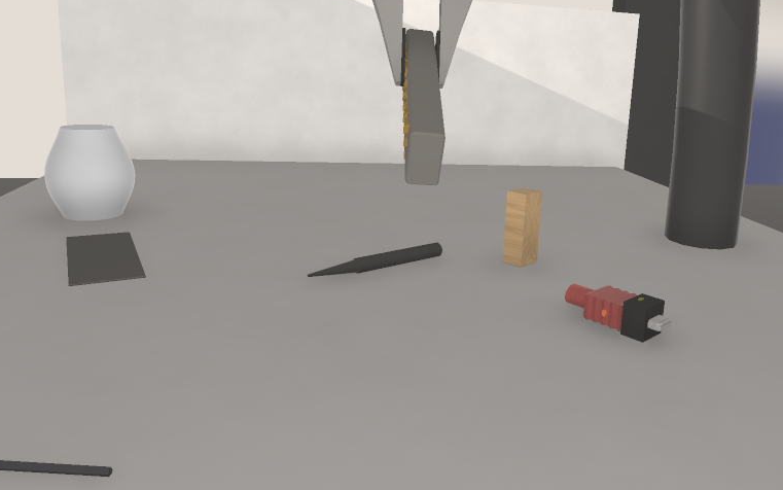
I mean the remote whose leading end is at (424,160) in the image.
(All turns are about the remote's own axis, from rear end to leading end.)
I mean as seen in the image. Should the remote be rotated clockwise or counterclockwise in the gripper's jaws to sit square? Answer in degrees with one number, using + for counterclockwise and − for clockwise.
3
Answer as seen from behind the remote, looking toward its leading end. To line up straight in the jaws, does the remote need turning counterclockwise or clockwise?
Clockwise
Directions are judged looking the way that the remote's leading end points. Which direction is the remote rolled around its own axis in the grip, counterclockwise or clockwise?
Counterclockwise
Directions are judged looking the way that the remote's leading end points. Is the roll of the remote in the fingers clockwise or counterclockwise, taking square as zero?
Counterclockwise
